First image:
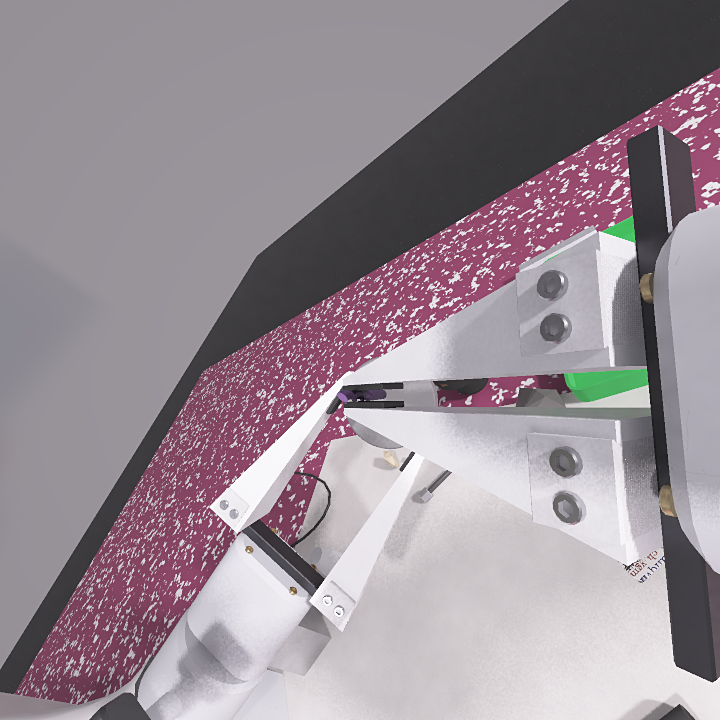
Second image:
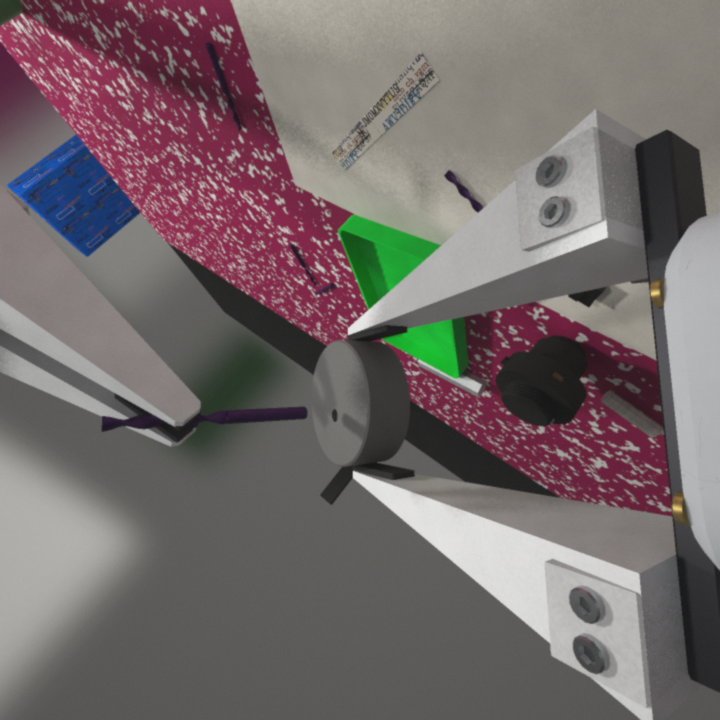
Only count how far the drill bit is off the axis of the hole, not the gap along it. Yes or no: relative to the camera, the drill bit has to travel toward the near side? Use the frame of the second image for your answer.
Yes
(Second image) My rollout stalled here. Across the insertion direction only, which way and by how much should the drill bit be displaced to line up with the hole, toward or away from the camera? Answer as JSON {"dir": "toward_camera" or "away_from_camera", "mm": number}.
{"dir": "toward_camera", "mm": 1.5}
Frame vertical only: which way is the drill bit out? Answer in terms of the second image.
Toward the top
